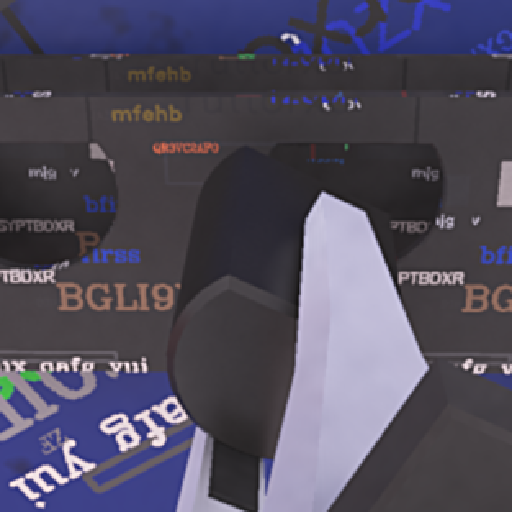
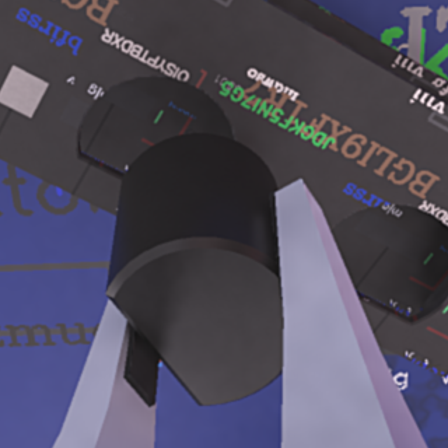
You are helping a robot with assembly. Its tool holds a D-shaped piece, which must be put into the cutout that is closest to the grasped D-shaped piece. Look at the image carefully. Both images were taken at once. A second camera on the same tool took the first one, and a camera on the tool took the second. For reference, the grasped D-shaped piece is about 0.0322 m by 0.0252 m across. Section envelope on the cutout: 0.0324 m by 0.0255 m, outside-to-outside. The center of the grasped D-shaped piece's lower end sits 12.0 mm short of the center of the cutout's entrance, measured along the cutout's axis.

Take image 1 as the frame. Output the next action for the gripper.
Roll the D-shaped piece 27° counterclockwise, as seen from its back end. Move the D-shaped piece 10.6 mm right and 1.8 mm away from the camera. Then guide it straight in.
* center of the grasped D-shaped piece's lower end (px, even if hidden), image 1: (292, 220)
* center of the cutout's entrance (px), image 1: (352, 193)
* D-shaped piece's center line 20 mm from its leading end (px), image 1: (290, 286)
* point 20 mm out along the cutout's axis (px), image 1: (359, 248)
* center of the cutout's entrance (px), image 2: (156, 150)
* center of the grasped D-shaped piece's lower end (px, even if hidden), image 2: (198, 205)
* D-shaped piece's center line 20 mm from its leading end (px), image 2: (200, 259)
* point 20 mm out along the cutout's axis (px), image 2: (149, 197)
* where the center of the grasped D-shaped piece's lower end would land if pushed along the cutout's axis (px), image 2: (199, 177)
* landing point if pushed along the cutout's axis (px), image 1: (291, 189)
